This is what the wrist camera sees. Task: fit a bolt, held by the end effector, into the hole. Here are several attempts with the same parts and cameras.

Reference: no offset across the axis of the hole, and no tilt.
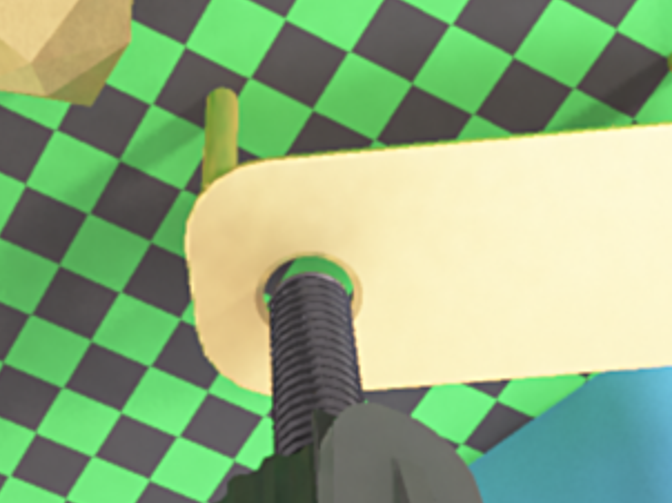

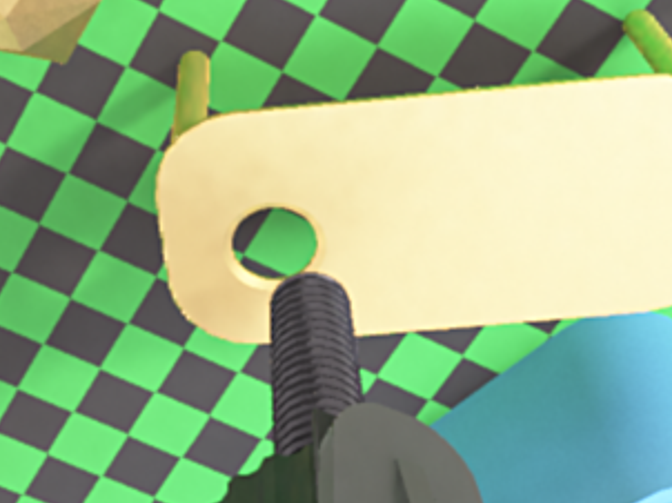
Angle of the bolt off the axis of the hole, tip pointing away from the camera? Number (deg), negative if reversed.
0
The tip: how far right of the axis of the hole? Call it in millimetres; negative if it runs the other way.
5
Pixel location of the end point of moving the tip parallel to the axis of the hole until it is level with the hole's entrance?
(306, 260)
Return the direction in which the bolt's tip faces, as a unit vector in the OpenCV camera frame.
[0.00, -0.40, 0.92]

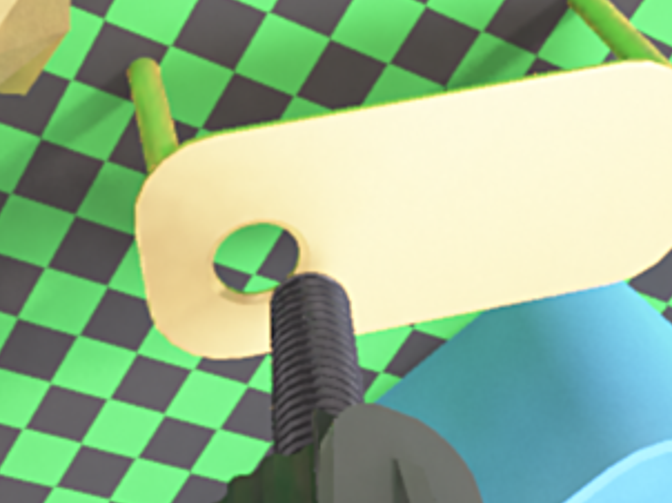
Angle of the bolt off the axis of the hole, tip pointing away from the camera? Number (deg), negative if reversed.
7
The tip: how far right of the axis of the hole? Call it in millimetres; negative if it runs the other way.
5
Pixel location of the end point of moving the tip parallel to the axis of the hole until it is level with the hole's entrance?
(298, 272)
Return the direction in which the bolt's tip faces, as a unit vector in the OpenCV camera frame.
[0.00, -0.40, 0.92]

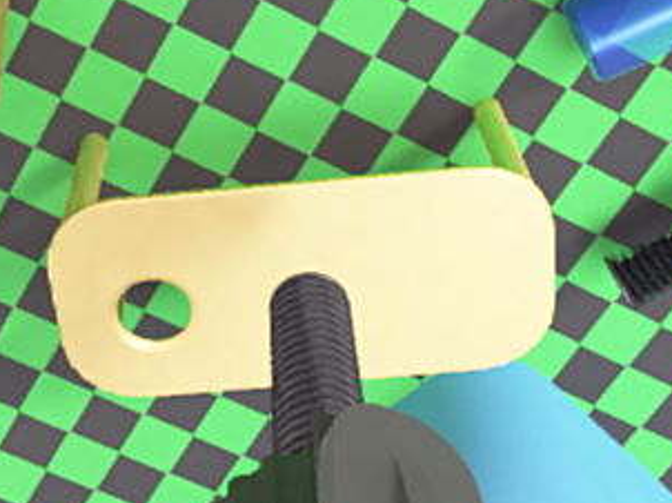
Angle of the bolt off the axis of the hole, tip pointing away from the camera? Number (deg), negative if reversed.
0
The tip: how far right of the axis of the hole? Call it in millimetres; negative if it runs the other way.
24
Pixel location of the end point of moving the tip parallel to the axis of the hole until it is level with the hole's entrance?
(300, 199)
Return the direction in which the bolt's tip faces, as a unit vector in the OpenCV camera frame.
[0.00, -0.40, 0.92]

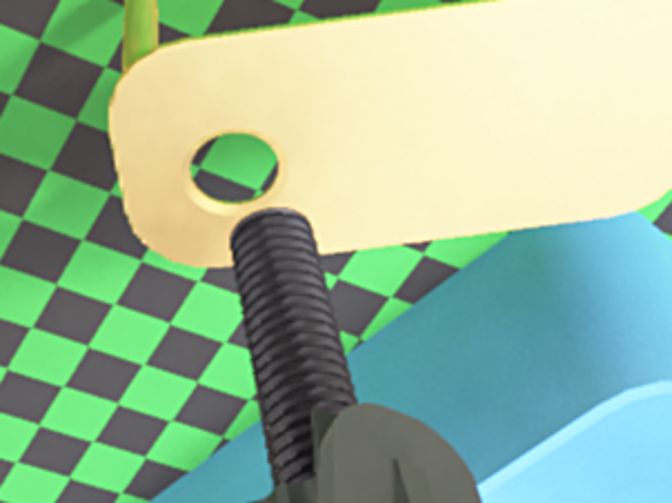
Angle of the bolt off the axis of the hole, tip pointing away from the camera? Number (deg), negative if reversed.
-9
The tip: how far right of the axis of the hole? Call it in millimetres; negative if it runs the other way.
4
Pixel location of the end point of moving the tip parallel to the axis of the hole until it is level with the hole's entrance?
(263, 180)
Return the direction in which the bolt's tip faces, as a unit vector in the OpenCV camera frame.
[-0.15, -0.63, 0.76]

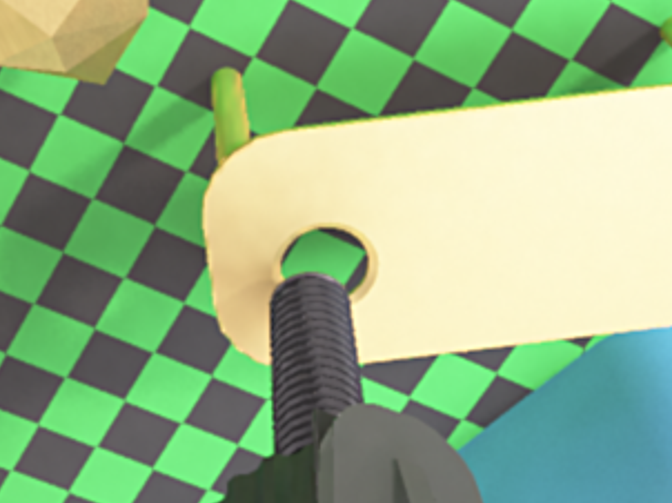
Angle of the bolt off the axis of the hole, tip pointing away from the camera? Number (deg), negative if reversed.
0
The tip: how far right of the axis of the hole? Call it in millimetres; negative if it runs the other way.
-3
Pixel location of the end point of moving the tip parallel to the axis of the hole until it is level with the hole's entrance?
(306, 287)
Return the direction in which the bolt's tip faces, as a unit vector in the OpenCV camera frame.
[0.00, -0.40, 0.92]

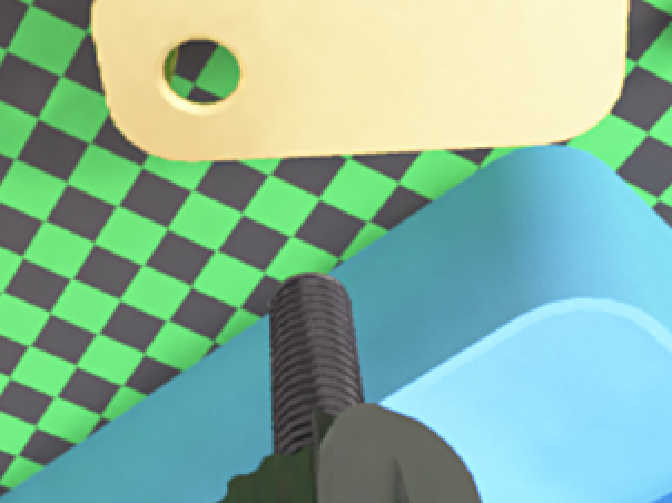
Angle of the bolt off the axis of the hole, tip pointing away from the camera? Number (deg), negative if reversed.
7
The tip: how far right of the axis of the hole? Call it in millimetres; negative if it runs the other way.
19
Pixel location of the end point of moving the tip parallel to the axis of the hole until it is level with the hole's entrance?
(312, 146)
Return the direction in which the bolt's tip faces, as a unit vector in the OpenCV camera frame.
[0.00, -0.40, 0.92]

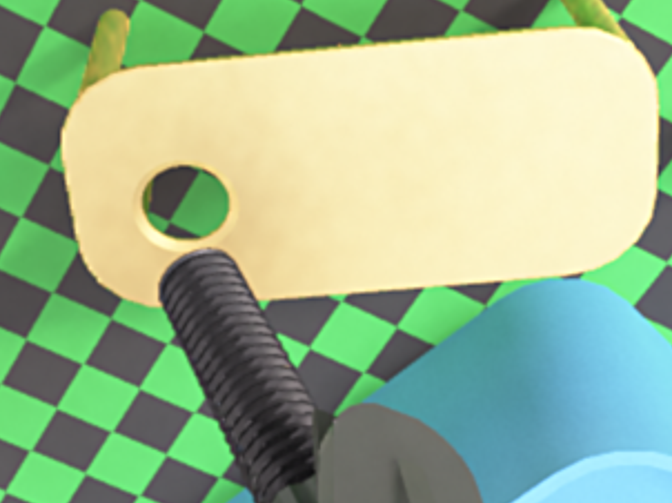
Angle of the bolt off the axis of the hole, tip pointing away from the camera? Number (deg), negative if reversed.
-8
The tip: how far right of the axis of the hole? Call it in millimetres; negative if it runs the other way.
2
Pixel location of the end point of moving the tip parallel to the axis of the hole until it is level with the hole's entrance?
(199, 230)
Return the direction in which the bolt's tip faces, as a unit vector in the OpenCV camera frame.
[-0.37, -0.51, 0.78]
